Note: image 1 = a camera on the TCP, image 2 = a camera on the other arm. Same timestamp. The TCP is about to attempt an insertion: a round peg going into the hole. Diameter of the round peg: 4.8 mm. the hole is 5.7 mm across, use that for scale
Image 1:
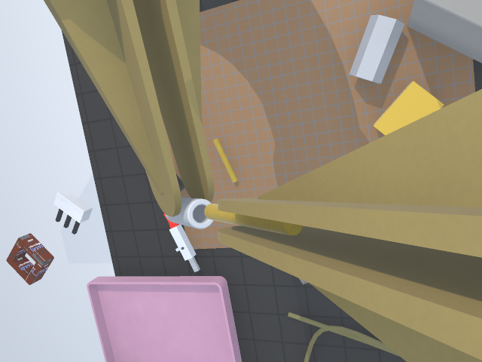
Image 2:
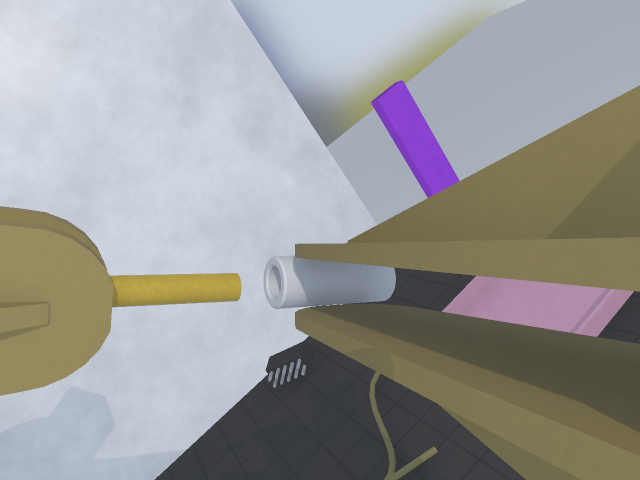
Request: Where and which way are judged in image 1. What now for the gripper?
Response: Move the round peg 1.1 mm toward the bottom of the picture. Then slide it straight in.
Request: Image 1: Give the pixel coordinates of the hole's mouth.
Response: [202, 214]
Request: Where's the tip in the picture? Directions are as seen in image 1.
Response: [211, 211]
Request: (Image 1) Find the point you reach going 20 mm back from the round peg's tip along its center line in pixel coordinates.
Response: [243, 216]
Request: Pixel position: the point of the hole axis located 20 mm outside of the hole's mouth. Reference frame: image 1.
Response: [231, 218]
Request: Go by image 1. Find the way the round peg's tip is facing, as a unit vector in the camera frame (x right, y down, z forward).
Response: [-0.46, 0.01, 0.89]
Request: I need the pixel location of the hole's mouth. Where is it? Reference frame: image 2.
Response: [273, 282]
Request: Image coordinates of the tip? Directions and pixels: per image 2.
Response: [236, 287]
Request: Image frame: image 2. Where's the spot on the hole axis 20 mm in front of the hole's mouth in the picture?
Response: [158, 287]
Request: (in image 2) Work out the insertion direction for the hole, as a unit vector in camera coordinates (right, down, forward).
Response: [0.86, 0.00, 0.51]
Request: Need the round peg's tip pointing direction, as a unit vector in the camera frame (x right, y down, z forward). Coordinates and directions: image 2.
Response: [0.86, 0.01, 0.51]
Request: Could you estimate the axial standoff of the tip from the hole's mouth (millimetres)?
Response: 7.4
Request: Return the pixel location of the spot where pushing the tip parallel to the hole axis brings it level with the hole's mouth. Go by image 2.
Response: [275, 285]
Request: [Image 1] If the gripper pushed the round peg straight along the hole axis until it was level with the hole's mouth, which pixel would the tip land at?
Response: [202, 210]
